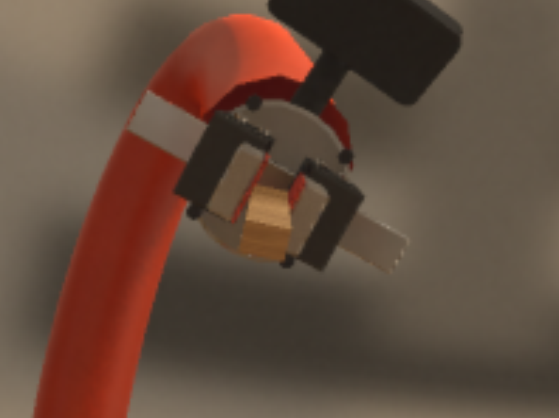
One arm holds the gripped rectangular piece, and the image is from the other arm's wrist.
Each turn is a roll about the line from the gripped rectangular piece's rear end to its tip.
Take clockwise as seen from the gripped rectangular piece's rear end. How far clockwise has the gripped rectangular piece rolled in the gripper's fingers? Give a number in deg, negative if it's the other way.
+16
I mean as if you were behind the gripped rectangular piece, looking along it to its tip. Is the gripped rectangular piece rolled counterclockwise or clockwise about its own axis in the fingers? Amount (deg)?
Clockwise, 16 degrees
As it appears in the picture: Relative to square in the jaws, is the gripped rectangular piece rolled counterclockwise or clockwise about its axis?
Counterclockwise
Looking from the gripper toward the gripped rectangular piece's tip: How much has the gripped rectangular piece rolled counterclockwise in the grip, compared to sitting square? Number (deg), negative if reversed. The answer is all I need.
-16
